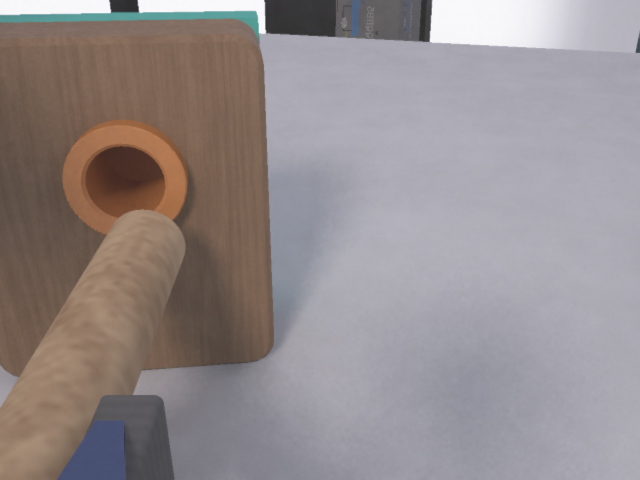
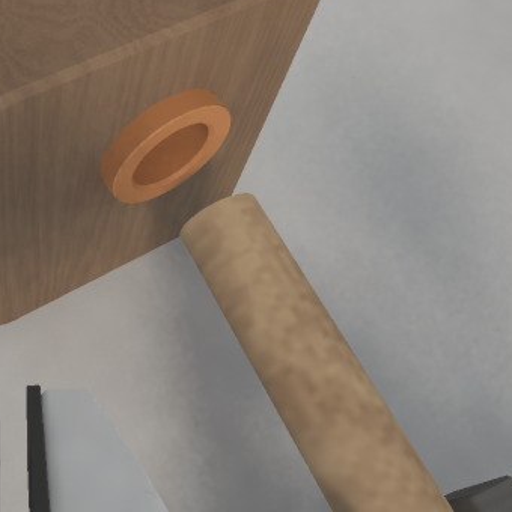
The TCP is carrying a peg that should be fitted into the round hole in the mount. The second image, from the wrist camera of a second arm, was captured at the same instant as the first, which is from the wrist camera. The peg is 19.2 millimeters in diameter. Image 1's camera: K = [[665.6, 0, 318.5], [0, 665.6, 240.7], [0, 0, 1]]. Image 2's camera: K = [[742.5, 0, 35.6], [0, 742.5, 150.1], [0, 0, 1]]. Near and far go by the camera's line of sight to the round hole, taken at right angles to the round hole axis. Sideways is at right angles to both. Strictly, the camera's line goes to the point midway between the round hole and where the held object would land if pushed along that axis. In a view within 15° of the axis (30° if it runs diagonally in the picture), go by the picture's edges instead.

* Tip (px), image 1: [147, 244]
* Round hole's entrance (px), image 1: [125, 184]
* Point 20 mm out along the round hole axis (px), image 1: [113, 214]
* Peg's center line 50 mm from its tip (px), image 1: [85, 371]
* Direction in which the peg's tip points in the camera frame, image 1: [0.00, -0.47, 0.88]
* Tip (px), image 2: [217, 217]
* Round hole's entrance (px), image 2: [173, 157]
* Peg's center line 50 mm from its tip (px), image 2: [342, 428]
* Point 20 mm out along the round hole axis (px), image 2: [228, 226]
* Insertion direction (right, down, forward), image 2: [-0.48, -0.72, 0.50]
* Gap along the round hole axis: 13 mm
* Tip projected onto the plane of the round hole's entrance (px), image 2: [184, 175]
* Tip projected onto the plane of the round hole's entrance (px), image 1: [152, 223]
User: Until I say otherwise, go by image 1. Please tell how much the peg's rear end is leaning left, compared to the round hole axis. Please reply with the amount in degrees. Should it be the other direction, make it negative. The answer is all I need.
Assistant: 5
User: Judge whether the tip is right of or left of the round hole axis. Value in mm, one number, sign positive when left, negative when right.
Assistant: -10
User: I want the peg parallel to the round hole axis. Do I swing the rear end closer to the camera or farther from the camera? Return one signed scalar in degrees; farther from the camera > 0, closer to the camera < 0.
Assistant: -5
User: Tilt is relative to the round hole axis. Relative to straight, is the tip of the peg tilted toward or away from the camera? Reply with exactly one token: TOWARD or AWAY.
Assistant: TOWARD
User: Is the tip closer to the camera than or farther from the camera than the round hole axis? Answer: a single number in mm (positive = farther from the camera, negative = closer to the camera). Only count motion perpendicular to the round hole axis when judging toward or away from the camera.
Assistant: 8
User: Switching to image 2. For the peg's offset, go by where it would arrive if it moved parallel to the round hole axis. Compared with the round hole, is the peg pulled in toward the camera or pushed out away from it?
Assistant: Pushed out
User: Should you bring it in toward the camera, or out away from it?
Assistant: In toward the camera
